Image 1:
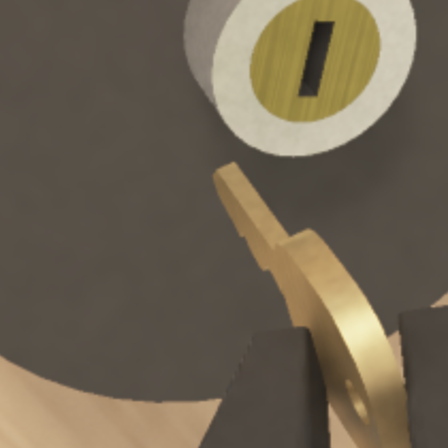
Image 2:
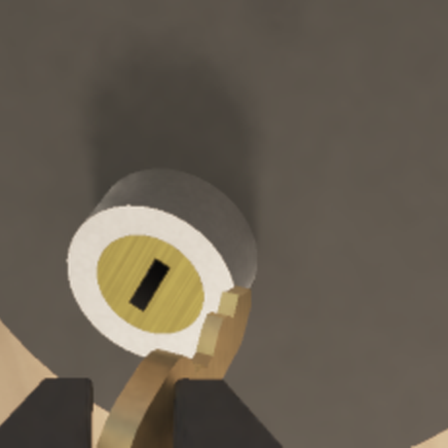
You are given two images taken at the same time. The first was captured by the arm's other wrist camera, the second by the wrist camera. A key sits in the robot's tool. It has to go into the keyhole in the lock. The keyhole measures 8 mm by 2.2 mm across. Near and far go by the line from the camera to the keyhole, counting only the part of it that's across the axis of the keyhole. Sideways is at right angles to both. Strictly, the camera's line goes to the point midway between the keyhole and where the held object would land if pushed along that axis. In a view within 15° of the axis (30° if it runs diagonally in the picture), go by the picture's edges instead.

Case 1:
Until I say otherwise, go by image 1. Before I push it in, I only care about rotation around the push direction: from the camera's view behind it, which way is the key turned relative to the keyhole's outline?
Counterclockwise
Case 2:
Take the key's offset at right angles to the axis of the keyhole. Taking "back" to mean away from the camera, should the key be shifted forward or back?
forward
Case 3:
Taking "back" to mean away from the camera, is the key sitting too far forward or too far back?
too far back
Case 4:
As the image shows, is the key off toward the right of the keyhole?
No
